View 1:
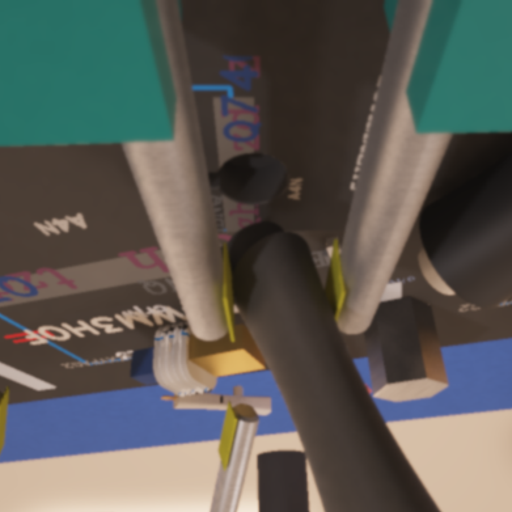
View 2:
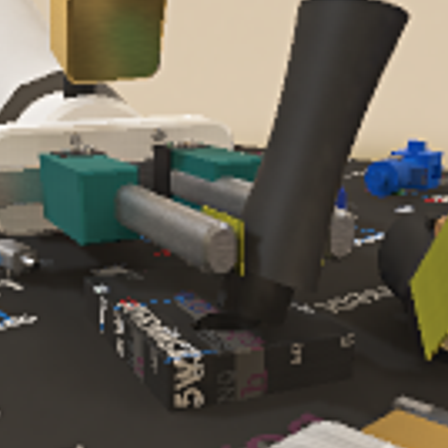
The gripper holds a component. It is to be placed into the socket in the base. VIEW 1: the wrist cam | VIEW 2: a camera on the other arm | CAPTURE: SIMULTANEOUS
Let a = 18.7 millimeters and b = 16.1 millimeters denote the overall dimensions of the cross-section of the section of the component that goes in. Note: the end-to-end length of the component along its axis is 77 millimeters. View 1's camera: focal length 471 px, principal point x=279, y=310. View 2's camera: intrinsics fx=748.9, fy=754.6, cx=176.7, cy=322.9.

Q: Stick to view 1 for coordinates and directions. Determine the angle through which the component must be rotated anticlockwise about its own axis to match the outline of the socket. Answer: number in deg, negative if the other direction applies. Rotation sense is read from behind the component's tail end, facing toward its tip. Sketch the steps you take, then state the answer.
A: Across its tip, its midline runs from x=221, y=250 to x=286, y=232
Matched to the socket, that would run from x=221, y=251 to x=286, y=231
So it's rolled about 1° clockwise
Final answer: 1

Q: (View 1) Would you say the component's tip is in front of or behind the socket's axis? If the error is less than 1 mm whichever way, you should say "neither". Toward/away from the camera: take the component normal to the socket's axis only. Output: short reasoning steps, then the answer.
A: View 1: tip at x=254, y=241, socket at x=253, y=180
View 2: tip at x=253, y=315, socket at x=228, y=321
Let g be the gap along the axis, d the offset away from view 1's camera, and s the offset to the right in view 1
s ≈ -0.3 mm
In view 1 it looks 15.2 mm out along the axis: 0.74 g + 0.67 d = 15.2
In view 2 it looks 1.7 mm out along the axis: 0.94 g - 0.3 d + 0.15 s = 1.7
Solving: g = 6.7 mm, d = 15.3 mm
Final answer: Behind

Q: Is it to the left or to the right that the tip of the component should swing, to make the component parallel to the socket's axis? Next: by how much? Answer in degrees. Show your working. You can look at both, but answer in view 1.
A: Tip at x=254, y=241
50 mm back along its center line: x=335, y=421
If it were straight, that would be at x=261, y=437
The difference has a component of 75.2 px to the right
At about 4.68 px/mm, that's 75.2 / 4.68 = 16.1 mm
Its tail end leans asin(16.1 / 50) = 19° that way, so its tip points to the left
Final answer: Right, 19°
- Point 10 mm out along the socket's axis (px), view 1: x=254, y=214
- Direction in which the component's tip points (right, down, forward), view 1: [-0.37, -0.83, 0.41]
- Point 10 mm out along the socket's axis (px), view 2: x=229, y=287
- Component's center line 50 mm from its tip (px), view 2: x=315, y=124
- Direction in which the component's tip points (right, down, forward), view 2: [-0.28, 0.94, 0.20]
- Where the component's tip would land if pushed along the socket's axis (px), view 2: x=253, y=339
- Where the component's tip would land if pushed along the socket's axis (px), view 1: x=253, y=220

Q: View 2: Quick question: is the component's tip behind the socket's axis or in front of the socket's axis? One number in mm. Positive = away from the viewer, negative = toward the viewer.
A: -13.7

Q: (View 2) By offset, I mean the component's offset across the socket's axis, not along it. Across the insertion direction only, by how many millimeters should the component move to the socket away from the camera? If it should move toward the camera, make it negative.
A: +13.7 mm
